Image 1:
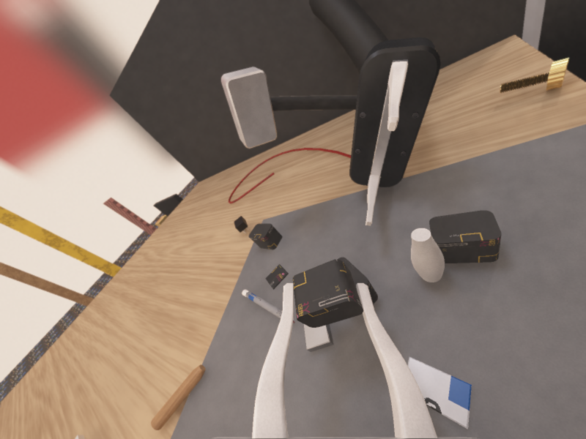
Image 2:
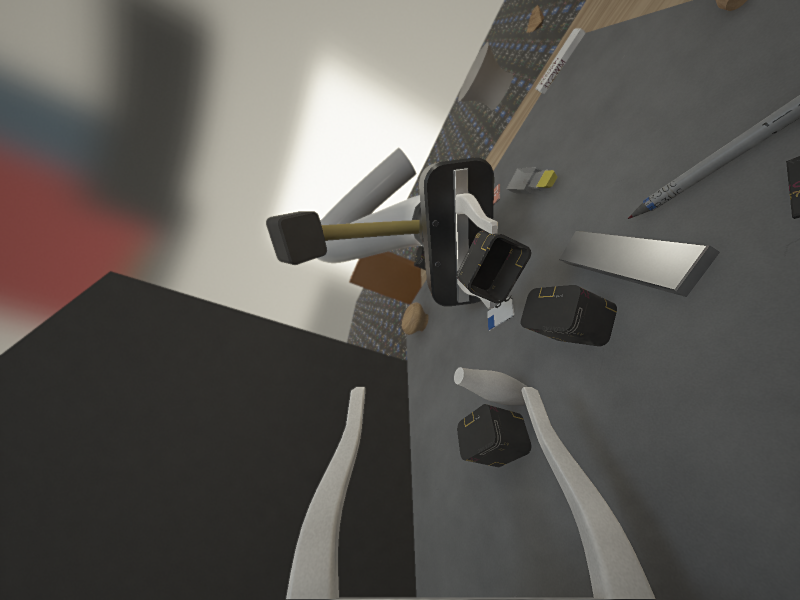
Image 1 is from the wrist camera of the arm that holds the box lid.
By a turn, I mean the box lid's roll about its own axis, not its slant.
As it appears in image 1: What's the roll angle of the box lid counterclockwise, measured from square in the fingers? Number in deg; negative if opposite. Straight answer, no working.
31
